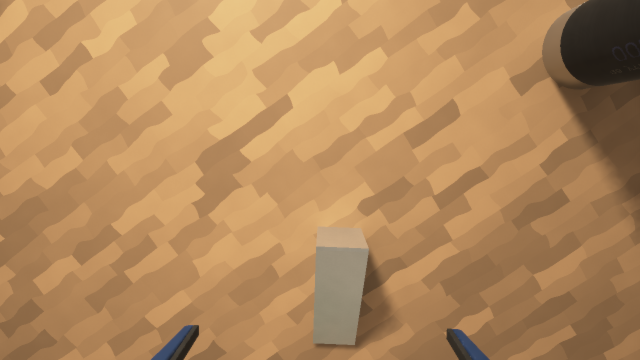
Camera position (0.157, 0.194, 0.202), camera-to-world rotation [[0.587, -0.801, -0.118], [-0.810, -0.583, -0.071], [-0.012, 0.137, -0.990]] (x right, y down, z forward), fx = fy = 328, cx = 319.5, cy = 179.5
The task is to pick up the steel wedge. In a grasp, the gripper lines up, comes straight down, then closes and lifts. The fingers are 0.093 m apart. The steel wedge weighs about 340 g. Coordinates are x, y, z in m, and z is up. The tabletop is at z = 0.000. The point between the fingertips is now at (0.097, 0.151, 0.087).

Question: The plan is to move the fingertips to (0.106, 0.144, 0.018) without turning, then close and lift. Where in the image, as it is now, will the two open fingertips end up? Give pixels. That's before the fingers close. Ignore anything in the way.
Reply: (260, 255) and (420, 257)

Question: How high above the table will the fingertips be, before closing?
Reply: 0.018 m

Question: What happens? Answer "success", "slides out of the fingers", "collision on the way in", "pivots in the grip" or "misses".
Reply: success

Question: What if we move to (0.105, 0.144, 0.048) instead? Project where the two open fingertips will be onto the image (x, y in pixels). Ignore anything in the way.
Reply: (249, 279) and (438, 282)

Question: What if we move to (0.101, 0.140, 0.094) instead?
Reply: (224, 351) and (486, 355)
